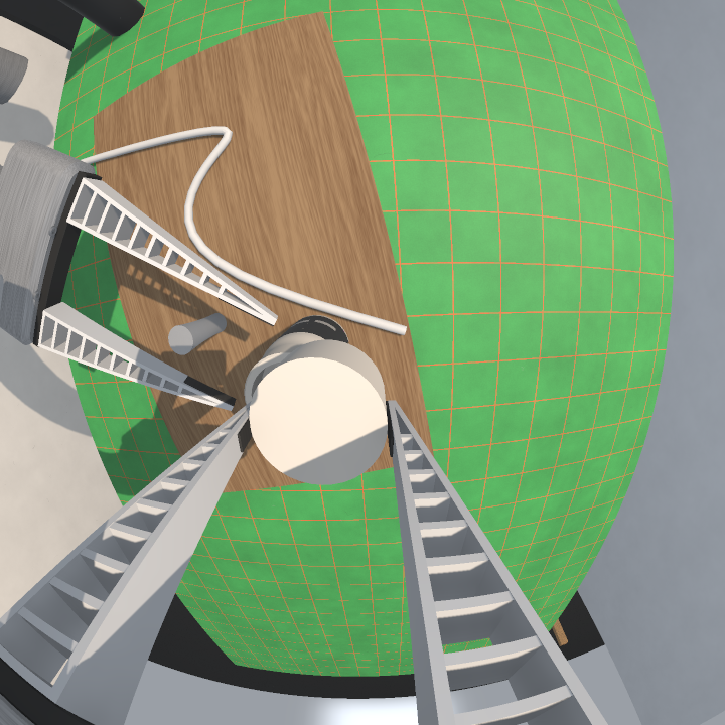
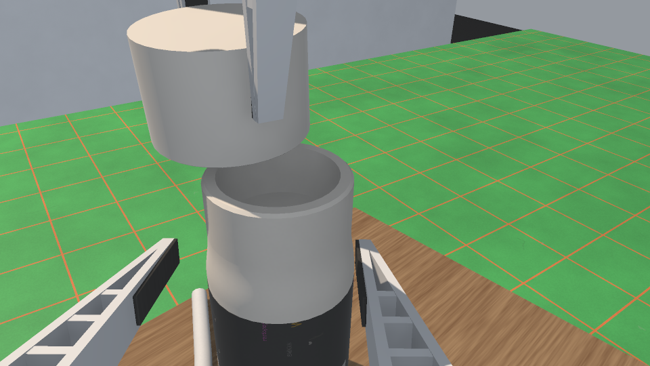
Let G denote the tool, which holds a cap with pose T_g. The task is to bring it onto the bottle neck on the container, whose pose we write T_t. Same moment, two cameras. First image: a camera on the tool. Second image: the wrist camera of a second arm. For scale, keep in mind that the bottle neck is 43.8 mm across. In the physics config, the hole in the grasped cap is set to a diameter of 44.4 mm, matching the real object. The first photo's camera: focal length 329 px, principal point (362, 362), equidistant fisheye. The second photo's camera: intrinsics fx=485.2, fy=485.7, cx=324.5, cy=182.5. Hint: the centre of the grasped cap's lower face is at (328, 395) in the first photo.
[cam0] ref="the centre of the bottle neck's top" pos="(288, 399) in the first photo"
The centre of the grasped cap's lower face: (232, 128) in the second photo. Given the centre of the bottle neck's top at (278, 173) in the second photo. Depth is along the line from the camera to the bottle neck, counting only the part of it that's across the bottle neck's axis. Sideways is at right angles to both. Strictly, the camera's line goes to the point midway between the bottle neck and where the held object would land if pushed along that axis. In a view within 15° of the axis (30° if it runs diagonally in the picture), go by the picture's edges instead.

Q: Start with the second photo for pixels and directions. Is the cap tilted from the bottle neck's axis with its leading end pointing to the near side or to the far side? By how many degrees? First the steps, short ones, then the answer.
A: If it were straight, the cap would be seen about 66° from end-on
It's seen about 64° from end-on
Its back end leans 66 - 64 = 2° to the near side, so its leading end points to the far side
So: 2 degrees to the far side

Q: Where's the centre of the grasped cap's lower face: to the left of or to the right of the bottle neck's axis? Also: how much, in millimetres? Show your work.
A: Leading end at (232, 128), bottle neck at (278, 173)
Gap along the axis ≈ 7.8 mm
Pushed straight on, it lands at (234, 151)
Its miss has a component of 42.9 px left
Scale that way ≈ 3.37 px/mm
Offset = 42.9 / 3.37 = 12.7 mm
So: 12.7 mm left

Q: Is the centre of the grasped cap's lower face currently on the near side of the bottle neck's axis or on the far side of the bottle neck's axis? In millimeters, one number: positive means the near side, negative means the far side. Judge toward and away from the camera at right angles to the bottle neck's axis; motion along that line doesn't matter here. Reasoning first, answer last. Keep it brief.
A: The second photo: leading end at (232, 128), bottle neck at (278, 173)
The first photo: leading end at (328, 395), bottle neck at (288, 399)
Let g be the gap along the axis, d the offset away from the second photo's camera, and s the offset to the right in the second photo
s ≈ -12.7 mm
In the second photo it looks 14.0 mm out along the axis: 0.87 g + 0.48 d + 0.03 s = 14.0
In the first photo it looks 13.7 mm across the axis (right is positive): 0.99 d + 0.13 s = 13.7
Solving: g = 8.0 mm, d = 15.5 mm
So: -15.5

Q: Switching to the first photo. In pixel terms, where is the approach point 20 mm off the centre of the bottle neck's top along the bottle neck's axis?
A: (278, 419)

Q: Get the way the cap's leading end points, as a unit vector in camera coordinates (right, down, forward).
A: [0.03, -0.25, 0.97]

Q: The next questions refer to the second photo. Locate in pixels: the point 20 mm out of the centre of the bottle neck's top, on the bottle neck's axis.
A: (276, 107)

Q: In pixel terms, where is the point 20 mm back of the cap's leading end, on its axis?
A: (224, 64)

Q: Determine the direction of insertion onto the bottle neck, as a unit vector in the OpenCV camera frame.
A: [-0.02, 0.86, 0.50]

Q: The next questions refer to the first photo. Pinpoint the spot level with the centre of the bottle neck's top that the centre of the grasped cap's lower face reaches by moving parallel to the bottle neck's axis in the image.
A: (330, 388)
